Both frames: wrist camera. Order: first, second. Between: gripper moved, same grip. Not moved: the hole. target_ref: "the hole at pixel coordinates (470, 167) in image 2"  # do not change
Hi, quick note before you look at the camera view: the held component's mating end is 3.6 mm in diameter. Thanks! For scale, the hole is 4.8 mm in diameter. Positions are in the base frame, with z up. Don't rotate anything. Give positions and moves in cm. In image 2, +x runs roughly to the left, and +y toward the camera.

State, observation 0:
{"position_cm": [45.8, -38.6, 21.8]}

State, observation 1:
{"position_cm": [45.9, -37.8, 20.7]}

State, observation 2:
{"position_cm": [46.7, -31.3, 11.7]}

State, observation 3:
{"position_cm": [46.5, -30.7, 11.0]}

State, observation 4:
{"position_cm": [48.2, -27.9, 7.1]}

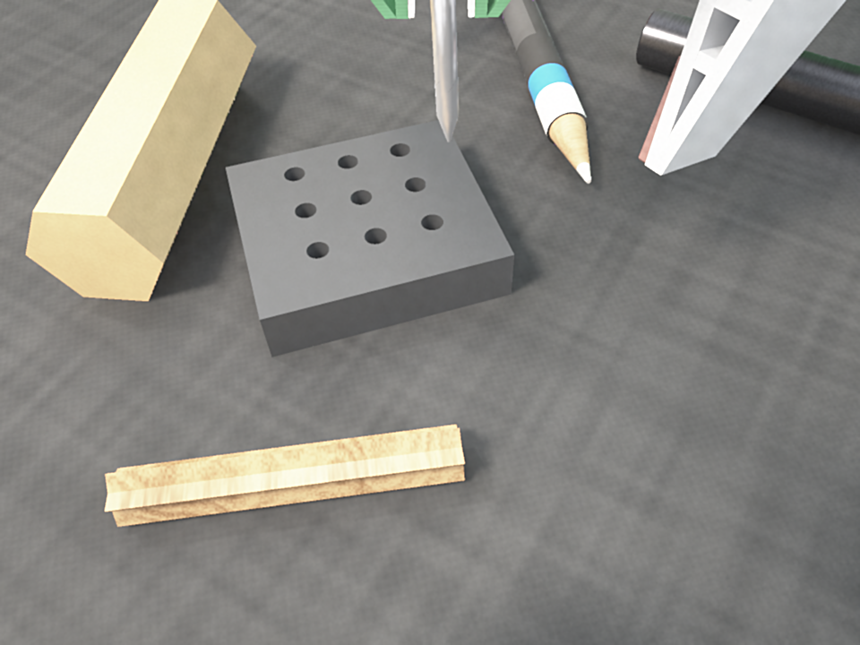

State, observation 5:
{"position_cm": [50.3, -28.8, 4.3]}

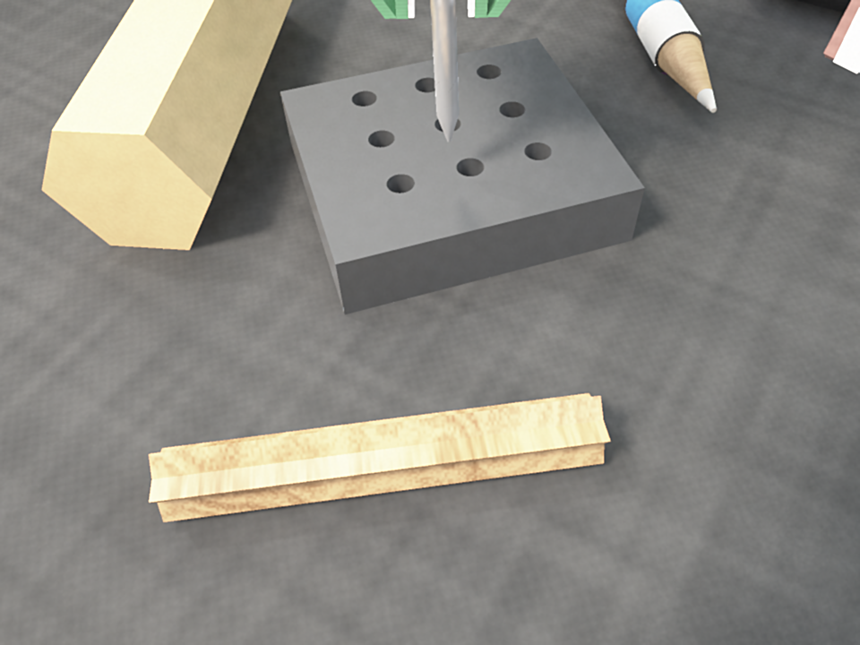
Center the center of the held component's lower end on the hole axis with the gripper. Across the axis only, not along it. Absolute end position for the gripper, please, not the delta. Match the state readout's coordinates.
[50.0, -29.0, 4.3]
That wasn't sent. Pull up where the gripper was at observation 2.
[46.7, -31.3, 11.7]
